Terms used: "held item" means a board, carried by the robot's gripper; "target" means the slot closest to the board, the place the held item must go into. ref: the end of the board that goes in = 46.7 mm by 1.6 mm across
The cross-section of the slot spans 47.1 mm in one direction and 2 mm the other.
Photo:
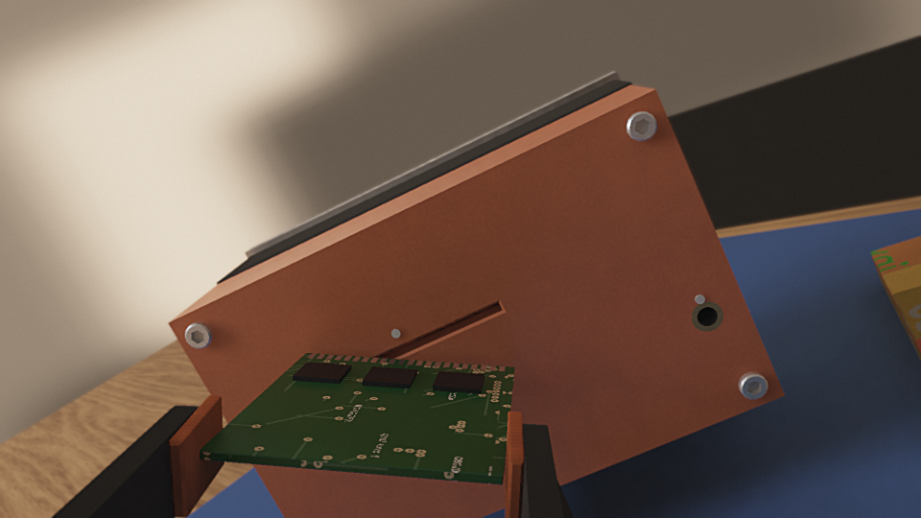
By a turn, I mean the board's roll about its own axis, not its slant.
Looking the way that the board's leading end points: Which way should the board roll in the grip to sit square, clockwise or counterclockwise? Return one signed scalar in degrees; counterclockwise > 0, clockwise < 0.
0
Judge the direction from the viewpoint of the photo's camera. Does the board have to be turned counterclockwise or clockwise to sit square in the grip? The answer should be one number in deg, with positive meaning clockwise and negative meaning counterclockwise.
0
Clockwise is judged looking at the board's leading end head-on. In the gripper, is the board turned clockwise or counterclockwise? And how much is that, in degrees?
0°
